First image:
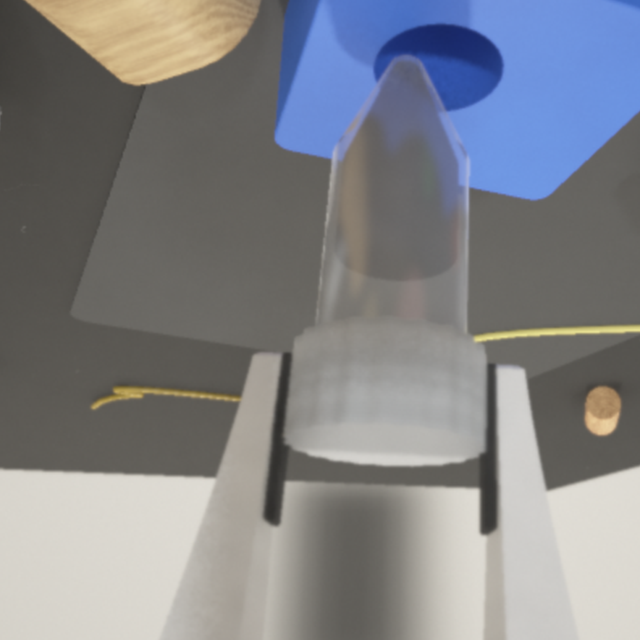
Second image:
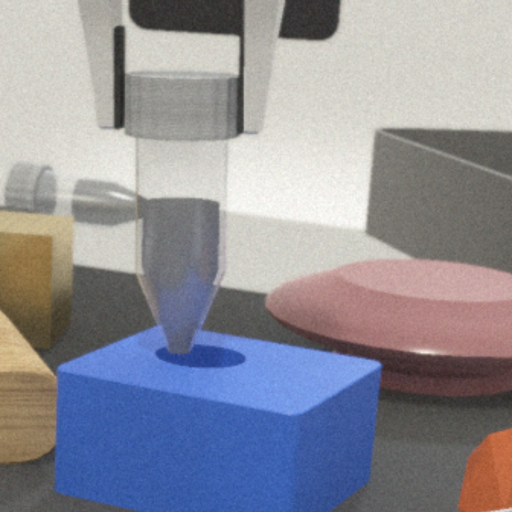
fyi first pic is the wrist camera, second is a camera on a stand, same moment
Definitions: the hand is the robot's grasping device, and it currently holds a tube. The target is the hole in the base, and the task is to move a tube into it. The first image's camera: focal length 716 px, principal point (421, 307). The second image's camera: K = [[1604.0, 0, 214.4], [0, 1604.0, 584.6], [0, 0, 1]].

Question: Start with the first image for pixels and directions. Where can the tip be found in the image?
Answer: (406, 66)

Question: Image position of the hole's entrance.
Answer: (438, 71)

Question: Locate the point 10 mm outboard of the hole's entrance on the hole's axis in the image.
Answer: (439, 116)

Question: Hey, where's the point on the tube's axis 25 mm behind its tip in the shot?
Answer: (400, 182)

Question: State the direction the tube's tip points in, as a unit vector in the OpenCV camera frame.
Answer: [0.04, -0.92, 0.39]

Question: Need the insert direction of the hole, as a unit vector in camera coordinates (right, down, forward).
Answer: [-0.01, -0.93, 0.37]

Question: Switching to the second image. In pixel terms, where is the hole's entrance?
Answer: (200, 356)

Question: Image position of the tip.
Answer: (179, 351)

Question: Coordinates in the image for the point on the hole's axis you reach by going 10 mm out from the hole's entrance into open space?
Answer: (203, 318)

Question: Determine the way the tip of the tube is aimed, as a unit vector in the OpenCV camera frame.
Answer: [-0.02, 0.93, 0.36]

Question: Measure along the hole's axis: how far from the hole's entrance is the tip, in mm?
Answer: 0.3 mm

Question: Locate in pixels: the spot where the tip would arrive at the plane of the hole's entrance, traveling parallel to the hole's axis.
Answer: (179, 352)

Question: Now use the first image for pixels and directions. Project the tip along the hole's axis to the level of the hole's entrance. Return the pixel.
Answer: (406, 65)

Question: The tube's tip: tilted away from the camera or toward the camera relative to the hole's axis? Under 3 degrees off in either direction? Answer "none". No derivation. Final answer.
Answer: none

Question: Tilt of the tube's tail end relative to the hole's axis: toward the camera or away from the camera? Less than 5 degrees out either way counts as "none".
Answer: none

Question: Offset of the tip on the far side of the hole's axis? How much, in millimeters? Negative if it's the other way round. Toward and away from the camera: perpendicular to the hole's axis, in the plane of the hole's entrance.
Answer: -1.9

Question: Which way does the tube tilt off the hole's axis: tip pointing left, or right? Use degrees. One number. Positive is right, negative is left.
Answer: 2

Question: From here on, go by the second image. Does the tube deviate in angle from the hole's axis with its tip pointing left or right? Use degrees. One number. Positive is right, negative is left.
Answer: 2
